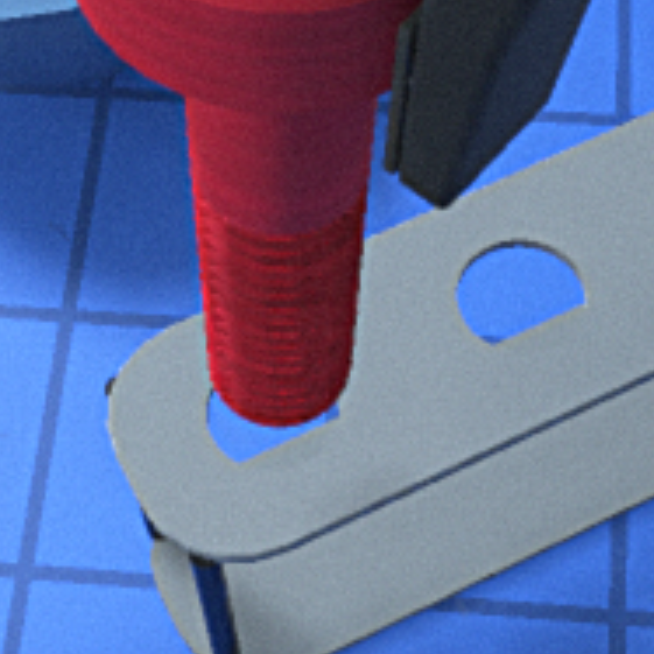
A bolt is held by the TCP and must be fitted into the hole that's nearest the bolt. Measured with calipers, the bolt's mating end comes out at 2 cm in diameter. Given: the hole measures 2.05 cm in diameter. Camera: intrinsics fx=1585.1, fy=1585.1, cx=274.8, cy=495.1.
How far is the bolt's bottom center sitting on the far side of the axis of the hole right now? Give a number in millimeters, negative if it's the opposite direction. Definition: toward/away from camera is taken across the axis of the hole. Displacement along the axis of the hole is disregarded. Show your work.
Bottom at (279, 365), hole at (272, 409)
Gap along the axis ≈ 25.9 mm
Pushed straight in, it lands at (285, 445)
Its miss has a component of 37.1 px closer to the camera
Scale that way ≈ 5.89 px/mm
Offset = 37.1 / 5.89 = 6.3 mm
Answer: -6.3

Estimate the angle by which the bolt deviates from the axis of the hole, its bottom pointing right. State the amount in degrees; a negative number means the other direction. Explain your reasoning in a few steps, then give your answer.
Bottom at (279, 365)
50 mm back along its center line: (280, 161)
If it were straight, that would be at (262, 146)
The difference has a component of 16.9 px right
At about 9.28 px/mm, that's 16.9 / 9.28 = 1.8 mm
Its top leans asin(1.8 / 50) = 2° that way, so its bottom points left
Answer: -2

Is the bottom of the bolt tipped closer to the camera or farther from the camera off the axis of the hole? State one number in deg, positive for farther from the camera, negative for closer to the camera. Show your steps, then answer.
If it were straight, the bolt would be seen about 28° from end-on
It's seen about 26° from end-on
Its top leans 28 - 26 = 2° closer to the camera, so its bottom points farther from the camera
Answer: 2

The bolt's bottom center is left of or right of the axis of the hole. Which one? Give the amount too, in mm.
right, 1.6 mm
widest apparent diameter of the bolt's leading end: 132 px
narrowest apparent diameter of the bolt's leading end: 118 px
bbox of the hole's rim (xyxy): [206, 351, 338, 470]
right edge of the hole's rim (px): (338, 404)
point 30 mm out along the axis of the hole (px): (263, 311)
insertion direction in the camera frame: [0.04, 0.40, 0.92]
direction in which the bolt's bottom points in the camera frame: [0.00, 0.36, 0.93]
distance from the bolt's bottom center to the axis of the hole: 6.5 mm
